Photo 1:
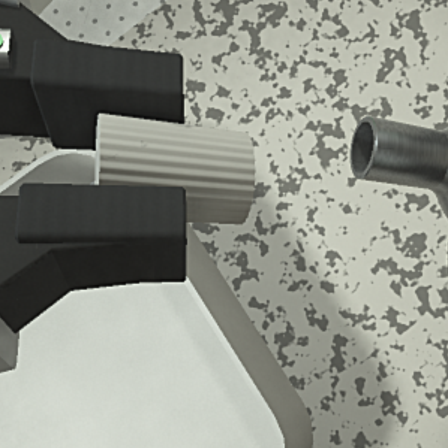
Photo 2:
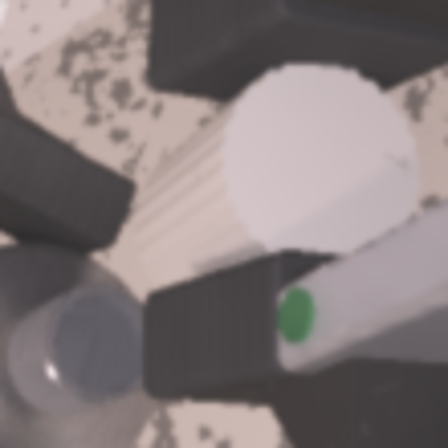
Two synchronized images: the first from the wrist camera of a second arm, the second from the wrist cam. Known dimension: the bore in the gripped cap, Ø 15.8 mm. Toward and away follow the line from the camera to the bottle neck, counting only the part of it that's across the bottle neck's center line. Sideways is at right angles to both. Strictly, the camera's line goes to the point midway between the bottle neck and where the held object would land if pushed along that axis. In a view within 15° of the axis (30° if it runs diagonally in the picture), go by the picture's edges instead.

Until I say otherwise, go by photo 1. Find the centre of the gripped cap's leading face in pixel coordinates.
(242,178)
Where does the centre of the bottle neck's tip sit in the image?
(362,147)
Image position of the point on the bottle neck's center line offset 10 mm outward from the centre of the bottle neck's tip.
(322,140)
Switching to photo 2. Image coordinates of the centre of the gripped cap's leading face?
(219,231)
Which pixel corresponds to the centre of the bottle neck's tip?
(102,343)
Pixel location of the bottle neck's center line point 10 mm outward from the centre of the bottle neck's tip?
(125,334)
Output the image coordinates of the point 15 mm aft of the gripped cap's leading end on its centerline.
(272,198)
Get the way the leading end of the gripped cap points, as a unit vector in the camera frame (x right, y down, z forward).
[-0.26, 0.11, 0.96]
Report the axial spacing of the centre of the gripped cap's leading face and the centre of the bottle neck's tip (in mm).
27
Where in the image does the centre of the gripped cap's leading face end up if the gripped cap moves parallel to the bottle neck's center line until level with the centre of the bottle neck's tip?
(145,269)
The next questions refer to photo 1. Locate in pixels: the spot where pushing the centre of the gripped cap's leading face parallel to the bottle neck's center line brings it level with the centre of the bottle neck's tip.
(357,193)
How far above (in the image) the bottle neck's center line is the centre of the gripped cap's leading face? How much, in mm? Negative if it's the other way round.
-11
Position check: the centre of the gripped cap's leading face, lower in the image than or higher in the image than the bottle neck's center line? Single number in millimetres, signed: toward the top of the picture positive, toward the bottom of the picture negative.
-11
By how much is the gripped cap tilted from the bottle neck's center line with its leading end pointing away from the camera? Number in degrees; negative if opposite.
1
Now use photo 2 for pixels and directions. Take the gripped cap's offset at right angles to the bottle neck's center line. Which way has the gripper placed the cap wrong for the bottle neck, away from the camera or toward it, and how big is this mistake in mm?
Away from the camera, 9 mm.
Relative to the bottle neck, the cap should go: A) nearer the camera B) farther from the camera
A
